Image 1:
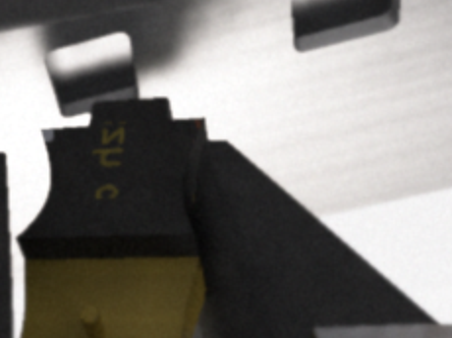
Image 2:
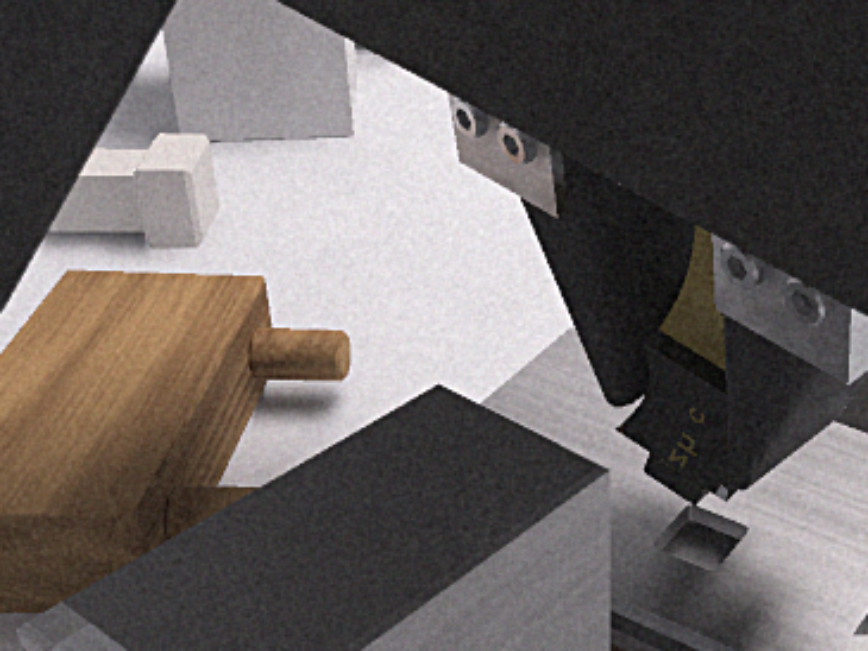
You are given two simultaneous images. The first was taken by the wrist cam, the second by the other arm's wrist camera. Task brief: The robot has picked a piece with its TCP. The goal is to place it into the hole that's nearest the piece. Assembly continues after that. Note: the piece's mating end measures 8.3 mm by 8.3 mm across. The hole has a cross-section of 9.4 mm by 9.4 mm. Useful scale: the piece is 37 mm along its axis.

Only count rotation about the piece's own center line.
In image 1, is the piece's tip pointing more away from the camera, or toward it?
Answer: away
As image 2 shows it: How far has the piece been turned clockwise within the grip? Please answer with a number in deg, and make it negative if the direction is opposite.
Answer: -13.6
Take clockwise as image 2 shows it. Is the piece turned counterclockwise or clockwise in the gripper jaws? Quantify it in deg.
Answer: counterclockwise, 13.6°
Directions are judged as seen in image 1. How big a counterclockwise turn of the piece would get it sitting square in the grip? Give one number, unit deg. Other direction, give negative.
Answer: -13.6
